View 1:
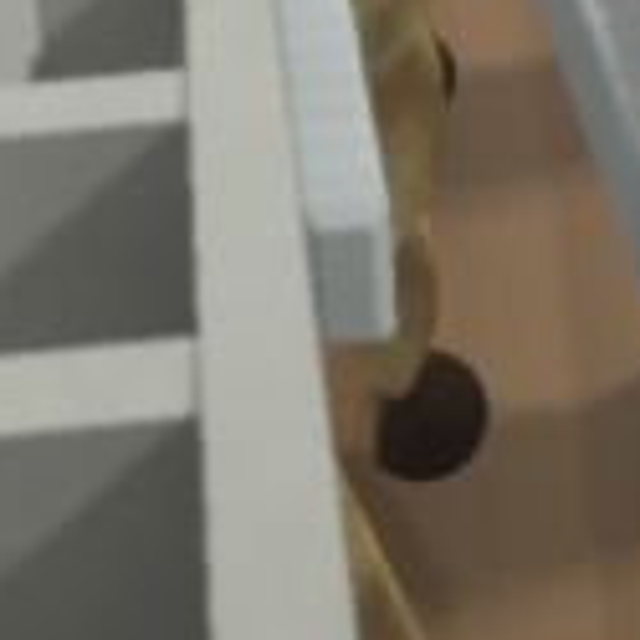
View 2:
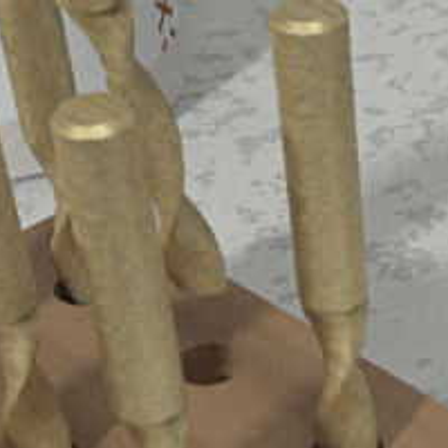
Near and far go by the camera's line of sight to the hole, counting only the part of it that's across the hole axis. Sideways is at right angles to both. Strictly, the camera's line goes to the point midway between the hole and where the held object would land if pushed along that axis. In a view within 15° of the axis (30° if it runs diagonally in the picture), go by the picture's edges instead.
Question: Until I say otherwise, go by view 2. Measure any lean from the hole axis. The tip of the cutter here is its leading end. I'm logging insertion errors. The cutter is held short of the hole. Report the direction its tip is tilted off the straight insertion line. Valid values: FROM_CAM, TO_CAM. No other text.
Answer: FROM_CAM
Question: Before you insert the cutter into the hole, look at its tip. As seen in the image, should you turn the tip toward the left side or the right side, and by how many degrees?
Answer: The left side, 9 degrees
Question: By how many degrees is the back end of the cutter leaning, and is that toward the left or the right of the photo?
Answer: 9°, toward the left.
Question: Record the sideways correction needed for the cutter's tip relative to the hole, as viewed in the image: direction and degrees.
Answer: Left, 9°
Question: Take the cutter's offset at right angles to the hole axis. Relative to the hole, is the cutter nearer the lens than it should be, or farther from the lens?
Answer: Farther
